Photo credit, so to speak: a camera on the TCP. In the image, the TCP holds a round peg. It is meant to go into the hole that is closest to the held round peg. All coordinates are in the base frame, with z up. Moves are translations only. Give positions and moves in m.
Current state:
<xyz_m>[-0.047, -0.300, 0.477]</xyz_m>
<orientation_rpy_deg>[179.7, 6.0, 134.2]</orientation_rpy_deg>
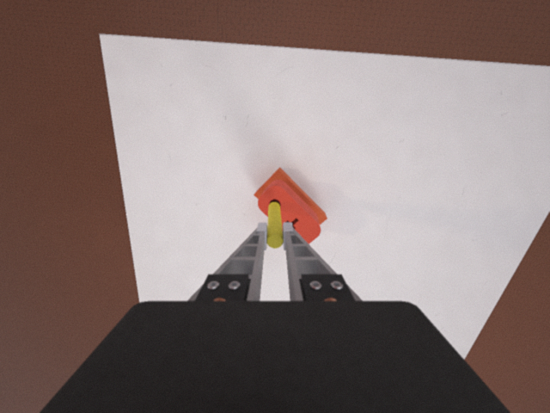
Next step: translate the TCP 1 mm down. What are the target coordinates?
[-0.047, -0.300, 0.476]

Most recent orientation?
[179.7, 6.0, 134.2]
